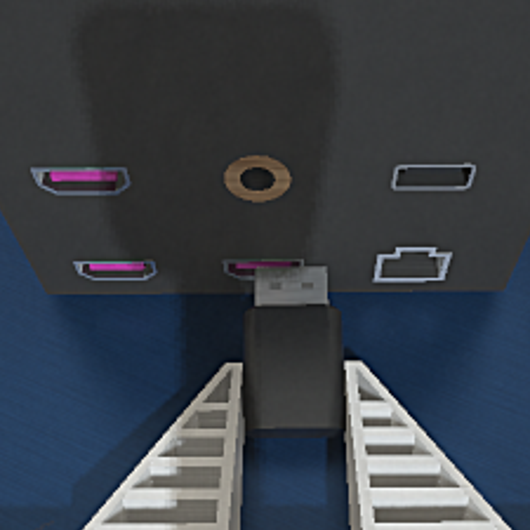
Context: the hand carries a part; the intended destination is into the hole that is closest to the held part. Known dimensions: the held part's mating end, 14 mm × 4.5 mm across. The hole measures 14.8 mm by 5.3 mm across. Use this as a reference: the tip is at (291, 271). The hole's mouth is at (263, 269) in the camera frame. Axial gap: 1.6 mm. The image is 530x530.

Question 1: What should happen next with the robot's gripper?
Swing the part's back end 8 degrees towards the camera, pivoting on its tip. Move the part 6 mm left and 2 mm away from the camera. Then push it straight in.
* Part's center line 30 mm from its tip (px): (294, 416)
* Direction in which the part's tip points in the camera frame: [-0.02, -0.93, 0.36]
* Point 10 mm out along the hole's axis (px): (263, 311)
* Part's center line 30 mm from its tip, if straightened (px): (292, 408)
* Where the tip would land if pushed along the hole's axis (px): (291, 265)
